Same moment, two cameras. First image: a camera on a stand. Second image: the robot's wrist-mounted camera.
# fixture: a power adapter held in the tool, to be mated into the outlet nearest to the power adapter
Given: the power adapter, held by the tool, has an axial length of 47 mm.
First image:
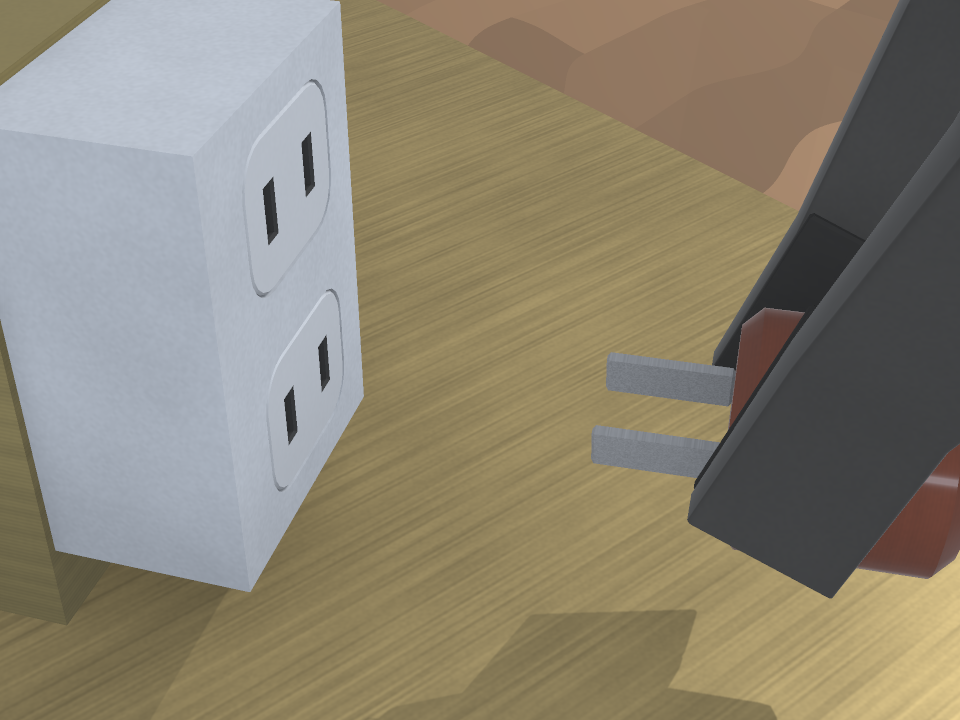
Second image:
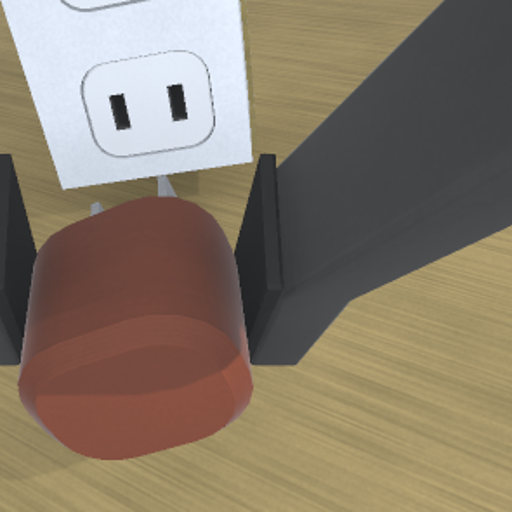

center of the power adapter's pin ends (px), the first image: [599, 406]
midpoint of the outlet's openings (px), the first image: [307, 389]
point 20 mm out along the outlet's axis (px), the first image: [442, 413]
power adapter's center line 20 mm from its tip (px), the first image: [750, 427]
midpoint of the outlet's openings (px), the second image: [148, 107]
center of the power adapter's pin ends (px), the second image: [135, 202]
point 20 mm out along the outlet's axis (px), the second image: [143, 159]
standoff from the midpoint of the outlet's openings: 41.8 mm
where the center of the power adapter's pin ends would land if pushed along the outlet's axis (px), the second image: [148, 84]
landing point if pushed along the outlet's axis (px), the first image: [307, 356]
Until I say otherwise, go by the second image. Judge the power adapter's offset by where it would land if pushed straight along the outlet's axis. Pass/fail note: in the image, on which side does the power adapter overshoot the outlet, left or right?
Left
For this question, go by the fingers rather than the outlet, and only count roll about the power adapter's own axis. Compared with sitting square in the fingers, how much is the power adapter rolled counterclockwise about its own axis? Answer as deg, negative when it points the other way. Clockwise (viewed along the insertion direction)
25
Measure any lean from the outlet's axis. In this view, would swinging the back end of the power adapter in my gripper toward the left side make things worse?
No
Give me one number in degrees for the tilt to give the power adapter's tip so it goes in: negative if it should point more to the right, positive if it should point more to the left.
-4°
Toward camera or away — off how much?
5.2 mm toward the camera.
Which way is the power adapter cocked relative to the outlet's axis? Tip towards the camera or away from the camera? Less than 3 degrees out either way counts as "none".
none
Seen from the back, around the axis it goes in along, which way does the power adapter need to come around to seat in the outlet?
Clockwise
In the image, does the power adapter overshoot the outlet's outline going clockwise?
No.
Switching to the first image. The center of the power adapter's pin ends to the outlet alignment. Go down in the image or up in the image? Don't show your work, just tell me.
down
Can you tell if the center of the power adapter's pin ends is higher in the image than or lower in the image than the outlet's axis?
higher
